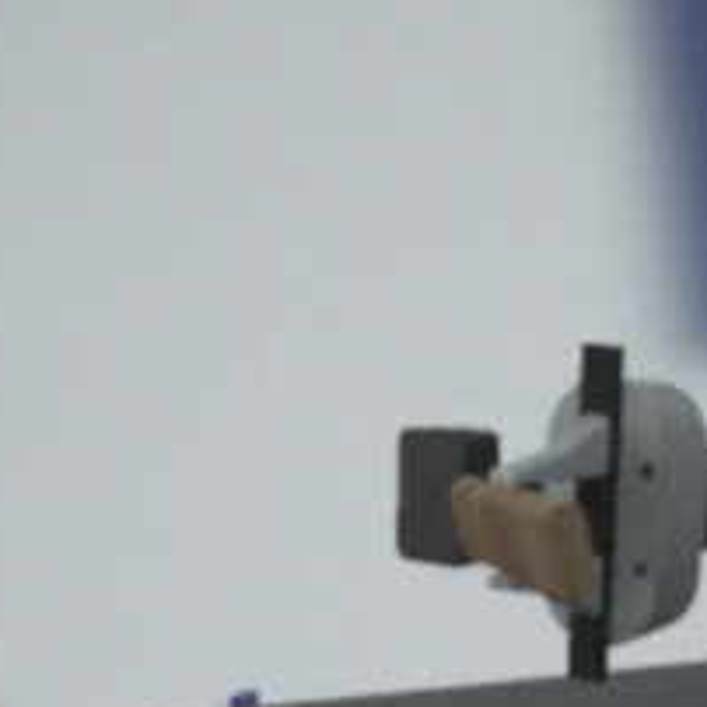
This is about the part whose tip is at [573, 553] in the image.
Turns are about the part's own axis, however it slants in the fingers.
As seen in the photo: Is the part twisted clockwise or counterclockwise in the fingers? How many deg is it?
Counterclockwise, 17 deg
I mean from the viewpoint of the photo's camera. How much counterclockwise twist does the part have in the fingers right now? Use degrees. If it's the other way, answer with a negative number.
17
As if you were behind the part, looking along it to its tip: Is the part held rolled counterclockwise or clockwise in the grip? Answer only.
Clockwise
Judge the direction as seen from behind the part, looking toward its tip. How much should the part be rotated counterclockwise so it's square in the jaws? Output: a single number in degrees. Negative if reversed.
17
